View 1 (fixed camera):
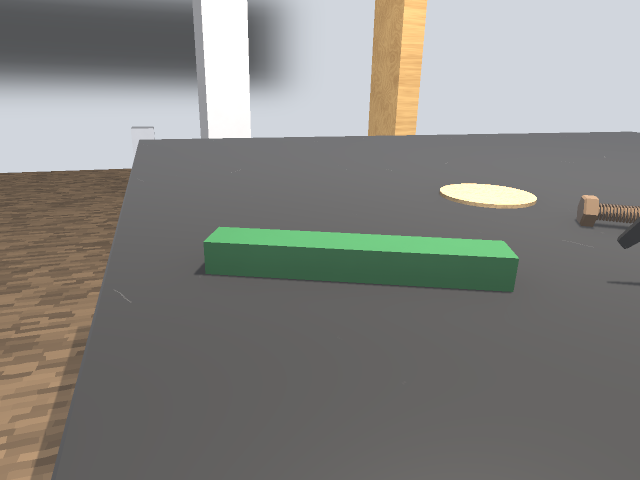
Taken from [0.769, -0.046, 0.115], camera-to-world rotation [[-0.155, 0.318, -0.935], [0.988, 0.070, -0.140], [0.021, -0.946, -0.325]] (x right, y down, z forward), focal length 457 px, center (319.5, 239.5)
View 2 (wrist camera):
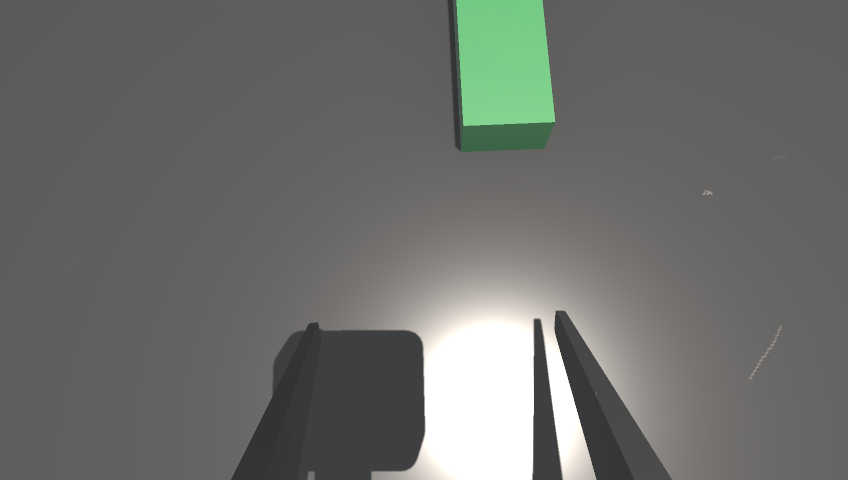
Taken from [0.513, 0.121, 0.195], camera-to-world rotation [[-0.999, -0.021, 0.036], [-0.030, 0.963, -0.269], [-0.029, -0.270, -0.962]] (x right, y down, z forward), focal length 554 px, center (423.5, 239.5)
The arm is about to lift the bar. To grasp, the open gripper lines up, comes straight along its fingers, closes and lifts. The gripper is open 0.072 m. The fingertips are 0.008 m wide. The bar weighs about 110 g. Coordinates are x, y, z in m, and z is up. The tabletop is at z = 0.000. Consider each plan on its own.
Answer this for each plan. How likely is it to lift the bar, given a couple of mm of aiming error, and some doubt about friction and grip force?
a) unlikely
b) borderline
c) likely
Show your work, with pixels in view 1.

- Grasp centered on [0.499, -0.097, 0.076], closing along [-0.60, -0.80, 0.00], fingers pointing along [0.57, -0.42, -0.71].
Open fingertips: [267, 145] and [348, 160]
Their height above the table: 0.076 m
Way in: clear.
Between the pads: nothing. They close 0.073 m short of it.
Answer: a

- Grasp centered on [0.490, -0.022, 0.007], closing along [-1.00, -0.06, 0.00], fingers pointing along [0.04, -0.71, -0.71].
Open fingertips: [428, 286] and [415, 244]
Their height above the table: 0.007 m
Way in: clear.
The fingers overlap it by 0.024 m from their tips.
Width at the pads: 0.031 m
Once gripped, the pads press on it head-on.
Weight: about 110 g
Center of mass: [356, 257]
The pads can hold that.
Answer: c

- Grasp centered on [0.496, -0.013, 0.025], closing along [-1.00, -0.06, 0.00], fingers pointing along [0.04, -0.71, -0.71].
Open fingertips: [449, 262] and [431, 223]
Their height above the table: 0.025 m
Way in: clear.
Between the pads: nothing. They close 0.001 m short of it.
Answer: a

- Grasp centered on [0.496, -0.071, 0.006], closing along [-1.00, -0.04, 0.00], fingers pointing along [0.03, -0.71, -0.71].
Open fingertips: [339, 285] and [347, 243]
Their height above the table: 0.006 m
Way in: clear.
The fingers overlap it by 0.025 m from their tips.
Width at the pads: 0.031 m
Once gripped, the pads press on it head-on.
Weight: about 110 g
Center of mass: [356, 257]
The pads can hold that.
Answer: c

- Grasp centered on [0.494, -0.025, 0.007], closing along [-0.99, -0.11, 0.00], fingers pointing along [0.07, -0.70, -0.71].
Open fingertips: [425, 289] and [408, 246]
Their height above the table: 0.007 m
Way in: clear.
The fingers overlap it by 0.024 m from their tips.
Width at the pads: 0.032 m
Once gripped, the pads press on it head-on.
Weight: about 110 g
Center of mass: [356, 257]
The pads can hold that.
Answer: c

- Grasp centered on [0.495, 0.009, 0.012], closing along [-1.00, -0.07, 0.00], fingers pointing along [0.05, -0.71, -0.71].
Open fingertips: [489, 286] and [461, 243]
Their height above the table: 0.012 m
Way in: clear.
The fingers overlap it by 0.017 m from their tips.
Width at the pads: 0.031 m
Once gripped, the pads press on it head-on.
Weight: about 110 g
Center of mass: [356, 257]
The pads can hold that.
Answer: c

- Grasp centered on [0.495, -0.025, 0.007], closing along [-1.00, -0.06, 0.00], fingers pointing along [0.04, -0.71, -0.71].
Open fingertips: [422, 289] and [410, 246]
Their height above the table: 0.007 m
Way in: clear.
The fingers overlap it by 0.024 m from their tips.
Width at the pads: 0.031 m
Once gripped, the pads press on it head-on.
Weight: about 110 g
Center of mass: [356, 257]
The pads can hold that.
Answer: c

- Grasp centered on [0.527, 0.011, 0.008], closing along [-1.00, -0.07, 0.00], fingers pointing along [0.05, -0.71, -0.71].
Open fingertips: [504, 323] and [469, 266]
Their height above the table: 0.008 m
Way in: a finger hits the bar at [501, 248].
Answer: a
